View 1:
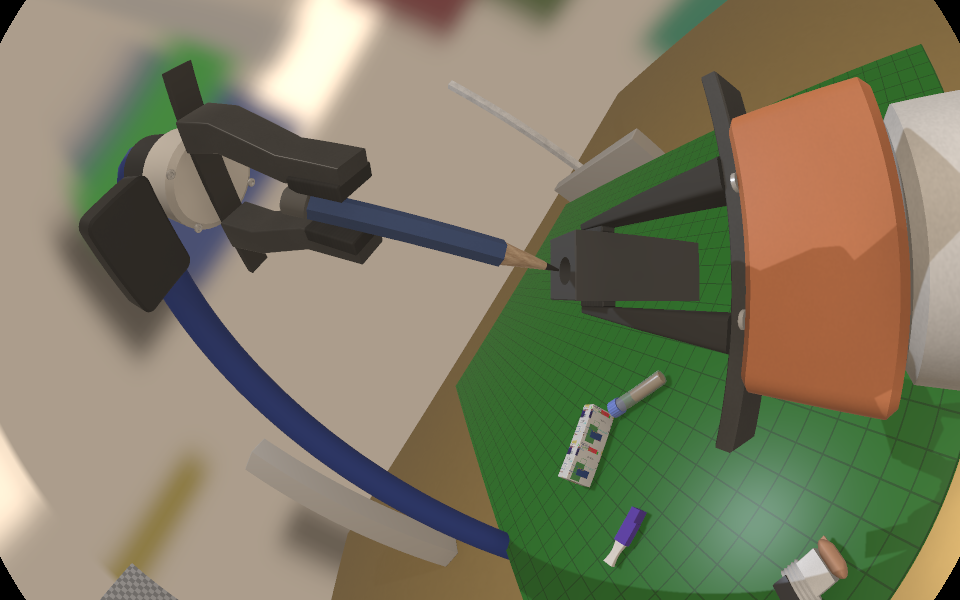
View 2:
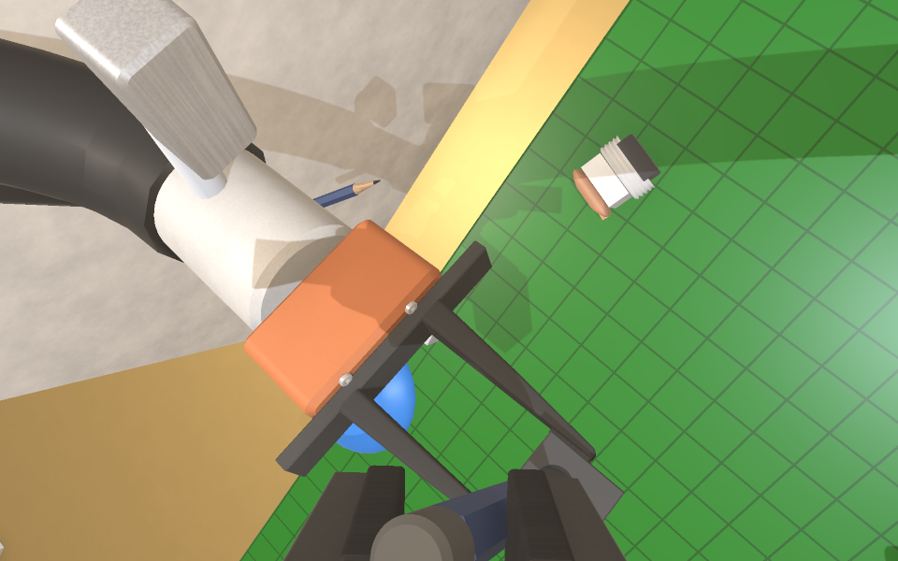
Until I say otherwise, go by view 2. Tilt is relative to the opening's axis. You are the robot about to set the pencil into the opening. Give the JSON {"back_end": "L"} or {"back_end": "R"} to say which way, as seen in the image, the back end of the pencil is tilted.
{"back_end": "L"}
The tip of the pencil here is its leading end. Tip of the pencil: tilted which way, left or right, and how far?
14° to the right
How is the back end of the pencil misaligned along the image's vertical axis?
Tilted down
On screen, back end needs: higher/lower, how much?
Higher, 5°
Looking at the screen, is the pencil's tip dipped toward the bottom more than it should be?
No
